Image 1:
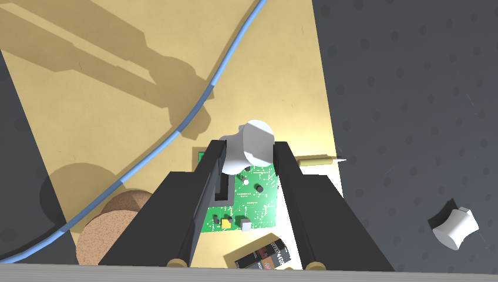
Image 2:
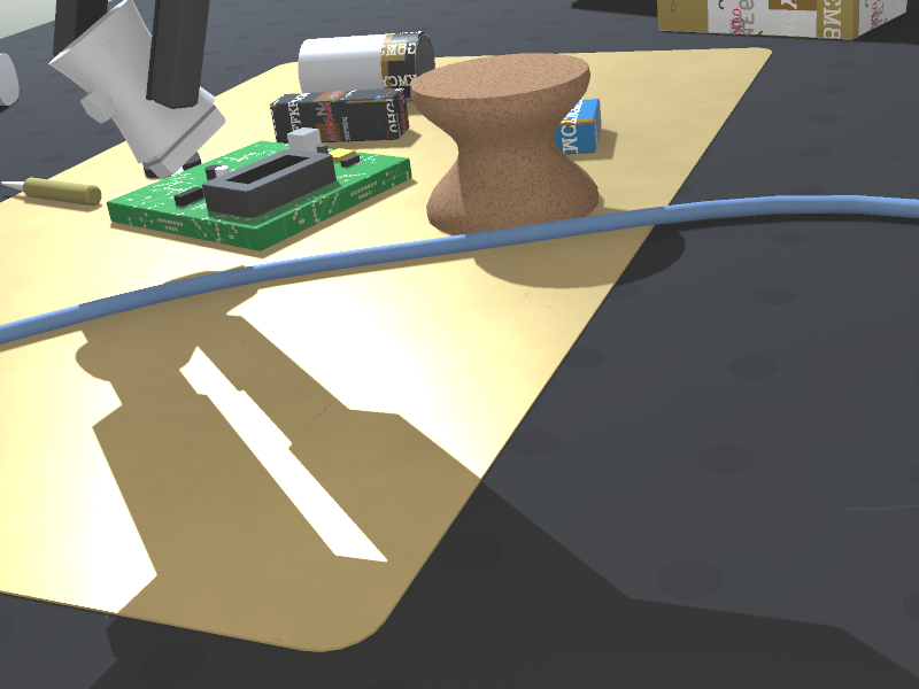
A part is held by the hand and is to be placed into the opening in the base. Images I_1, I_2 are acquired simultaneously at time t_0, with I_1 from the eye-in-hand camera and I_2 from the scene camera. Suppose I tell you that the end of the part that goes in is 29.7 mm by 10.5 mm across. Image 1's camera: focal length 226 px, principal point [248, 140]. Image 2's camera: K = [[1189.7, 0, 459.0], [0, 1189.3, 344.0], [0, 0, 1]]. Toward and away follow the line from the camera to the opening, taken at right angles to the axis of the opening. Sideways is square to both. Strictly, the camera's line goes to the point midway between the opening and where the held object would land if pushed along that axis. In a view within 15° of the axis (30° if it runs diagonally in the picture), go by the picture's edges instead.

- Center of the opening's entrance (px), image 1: [221, 184]
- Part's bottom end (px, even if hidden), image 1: [225, 156]
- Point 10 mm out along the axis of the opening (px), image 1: [223, 188]
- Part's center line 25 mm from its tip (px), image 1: [240, 150]
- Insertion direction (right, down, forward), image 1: [-0.25, -0.11, 0.96]
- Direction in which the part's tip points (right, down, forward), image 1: [-0.55, 0.25, 0.80]
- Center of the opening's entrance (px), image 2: [268, 168]
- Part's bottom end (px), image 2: [194, 150]
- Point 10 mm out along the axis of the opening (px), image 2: [263, 143]
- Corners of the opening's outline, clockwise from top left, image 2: [224, 180], [286, 154], [310, 157], [248, 184]
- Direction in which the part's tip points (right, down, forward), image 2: [0.58, 0.70, 0.42]
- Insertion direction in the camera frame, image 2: [0.12, 0.90, 0.43]
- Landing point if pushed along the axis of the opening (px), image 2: [204, 195]
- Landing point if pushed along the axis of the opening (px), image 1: [223, 153]

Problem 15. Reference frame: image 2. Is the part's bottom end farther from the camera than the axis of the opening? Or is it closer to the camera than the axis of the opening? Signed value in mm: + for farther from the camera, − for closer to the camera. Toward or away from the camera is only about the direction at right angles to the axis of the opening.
-19

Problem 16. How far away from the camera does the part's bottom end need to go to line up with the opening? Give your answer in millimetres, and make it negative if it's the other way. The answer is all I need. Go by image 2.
19

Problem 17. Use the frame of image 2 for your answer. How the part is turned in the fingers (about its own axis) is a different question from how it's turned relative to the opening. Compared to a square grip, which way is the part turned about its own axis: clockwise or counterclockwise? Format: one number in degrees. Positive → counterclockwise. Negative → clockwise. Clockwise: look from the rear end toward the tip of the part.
3

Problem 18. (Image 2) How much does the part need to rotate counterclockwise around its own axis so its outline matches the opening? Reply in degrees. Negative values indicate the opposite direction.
5

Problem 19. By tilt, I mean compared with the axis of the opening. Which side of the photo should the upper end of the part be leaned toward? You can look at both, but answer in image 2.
The right.
